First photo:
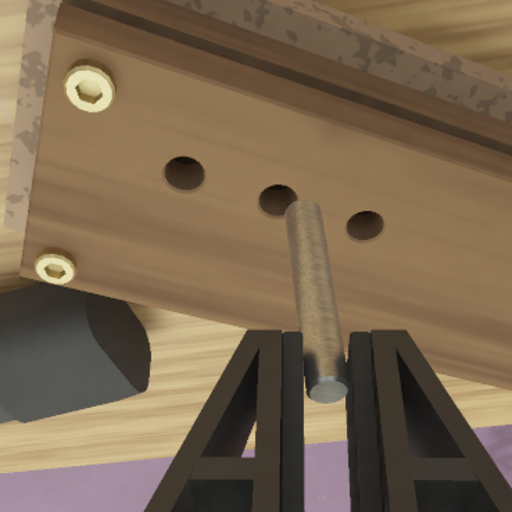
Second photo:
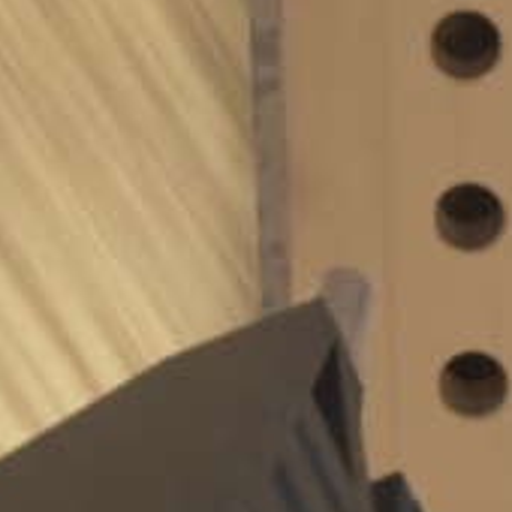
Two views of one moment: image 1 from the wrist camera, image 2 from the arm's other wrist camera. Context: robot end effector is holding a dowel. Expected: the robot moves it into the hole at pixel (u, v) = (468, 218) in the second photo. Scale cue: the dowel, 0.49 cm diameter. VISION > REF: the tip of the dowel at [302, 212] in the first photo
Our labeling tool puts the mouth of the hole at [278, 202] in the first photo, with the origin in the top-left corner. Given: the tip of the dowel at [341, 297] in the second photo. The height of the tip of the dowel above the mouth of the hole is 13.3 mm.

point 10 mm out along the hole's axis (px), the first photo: [280, 247]
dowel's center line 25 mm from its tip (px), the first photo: [323, 359]
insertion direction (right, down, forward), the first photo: [-0.02, -0.82, 0.57]
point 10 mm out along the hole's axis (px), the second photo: [469, 268]
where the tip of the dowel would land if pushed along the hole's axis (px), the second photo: [354, 226]
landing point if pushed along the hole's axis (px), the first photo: [298, 149]

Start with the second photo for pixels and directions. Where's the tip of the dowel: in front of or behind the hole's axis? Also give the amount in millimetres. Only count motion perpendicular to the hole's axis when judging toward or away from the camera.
behind, 1.6 mm

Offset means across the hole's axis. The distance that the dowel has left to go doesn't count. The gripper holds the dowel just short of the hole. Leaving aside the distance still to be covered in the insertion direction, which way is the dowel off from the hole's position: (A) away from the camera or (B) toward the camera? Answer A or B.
A

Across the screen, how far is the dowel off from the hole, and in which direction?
9.4 mm to the left

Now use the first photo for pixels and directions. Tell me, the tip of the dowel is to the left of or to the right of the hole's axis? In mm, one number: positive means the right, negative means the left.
3.4

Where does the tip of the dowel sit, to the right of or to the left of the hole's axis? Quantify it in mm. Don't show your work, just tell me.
right, 3.4 mm
